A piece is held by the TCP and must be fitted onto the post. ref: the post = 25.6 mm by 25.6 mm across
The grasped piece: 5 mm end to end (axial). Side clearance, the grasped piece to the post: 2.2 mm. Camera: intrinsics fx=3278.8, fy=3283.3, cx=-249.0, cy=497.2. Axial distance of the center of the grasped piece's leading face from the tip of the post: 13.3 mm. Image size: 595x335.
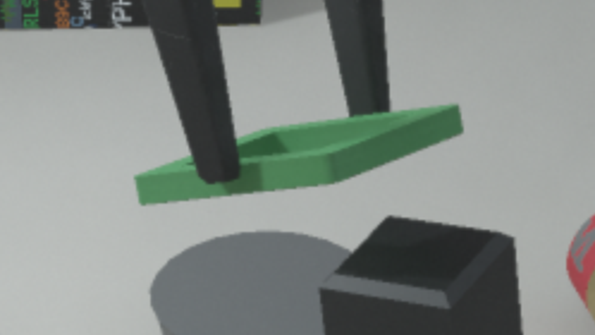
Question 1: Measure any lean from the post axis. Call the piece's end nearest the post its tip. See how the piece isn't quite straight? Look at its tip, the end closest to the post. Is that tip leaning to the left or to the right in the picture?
Right
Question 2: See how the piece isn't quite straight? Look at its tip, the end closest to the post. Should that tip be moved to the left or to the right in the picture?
Left
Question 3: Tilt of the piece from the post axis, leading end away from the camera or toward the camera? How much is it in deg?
21 degrees toward
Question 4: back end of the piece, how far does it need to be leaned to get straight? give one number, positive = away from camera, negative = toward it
-21°
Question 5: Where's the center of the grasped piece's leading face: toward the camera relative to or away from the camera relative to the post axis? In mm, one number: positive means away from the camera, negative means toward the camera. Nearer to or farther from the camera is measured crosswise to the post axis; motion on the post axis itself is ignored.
11.6
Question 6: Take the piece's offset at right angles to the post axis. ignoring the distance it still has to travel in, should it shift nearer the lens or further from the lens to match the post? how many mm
nearer the lens, 11.6 mm
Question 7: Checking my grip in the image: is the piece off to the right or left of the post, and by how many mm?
Left, 18.2 mm
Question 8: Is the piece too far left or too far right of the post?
left
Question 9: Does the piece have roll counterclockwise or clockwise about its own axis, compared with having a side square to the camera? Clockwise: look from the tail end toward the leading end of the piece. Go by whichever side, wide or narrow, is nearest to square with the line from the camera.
clockwise
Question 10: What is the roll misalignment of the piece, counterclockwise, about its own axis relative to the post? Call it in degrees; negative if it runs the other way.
-3
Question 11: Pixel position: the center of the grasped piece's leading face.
(301, 169)
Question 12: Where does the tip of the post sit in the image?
(415, 252)
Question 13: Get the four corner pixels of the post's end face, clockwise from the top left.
(388, 215), (498, 231), (443, 291), (332, 273)
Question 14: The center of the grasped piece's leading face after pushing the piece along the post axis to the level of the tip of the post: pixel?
(309, 233)
